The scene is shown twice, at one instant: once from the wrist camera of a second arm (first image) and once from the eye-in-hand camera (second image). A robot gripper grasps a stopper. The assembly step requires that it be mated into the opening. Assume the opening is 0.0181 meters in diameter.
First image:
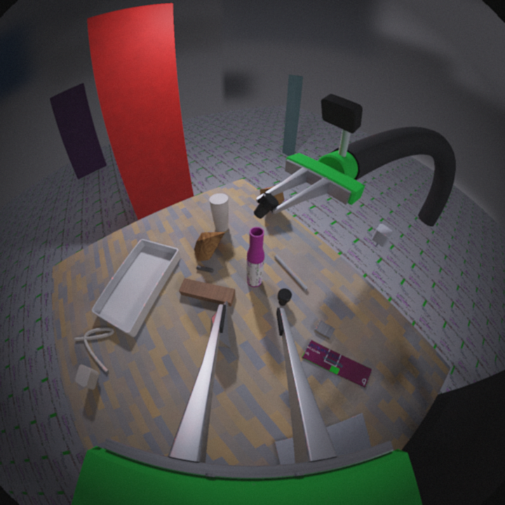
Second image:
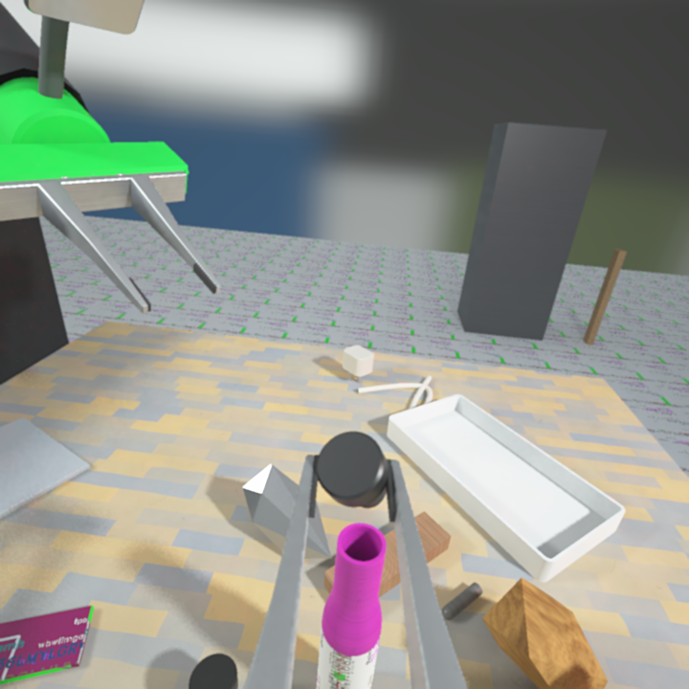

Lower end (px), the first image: (257, 214)
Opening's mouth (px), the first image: (256, 231)
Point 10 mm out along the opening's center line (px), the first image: (257, 226)
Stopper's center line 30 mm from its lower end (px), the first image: (271, 199)
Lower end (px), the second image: (368, 489)
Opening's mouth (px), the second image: (361, 542)
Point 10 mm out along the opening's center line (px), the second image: (363, 526)
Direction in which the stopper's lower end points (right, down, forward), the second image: [0.26, 0.56, 0.79]
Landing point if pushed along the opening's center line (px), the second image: (361, 543)
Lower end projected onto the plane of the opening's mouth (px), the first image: (257, 231)
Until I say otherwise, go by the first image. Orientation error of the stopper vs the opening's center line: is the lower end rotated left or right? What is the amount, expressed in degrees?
Left, 33 deg
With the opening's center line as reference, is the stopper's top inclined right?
Yes
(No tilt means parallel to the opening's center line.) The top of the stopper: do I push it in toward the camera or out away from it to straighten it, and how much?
In toward the camera, 7 degrees
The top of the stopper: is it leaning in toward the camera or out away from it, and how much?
Out away from the camera, 7 degrees
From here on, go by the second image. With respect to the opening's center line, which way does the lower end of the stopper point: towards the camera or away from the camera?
Away
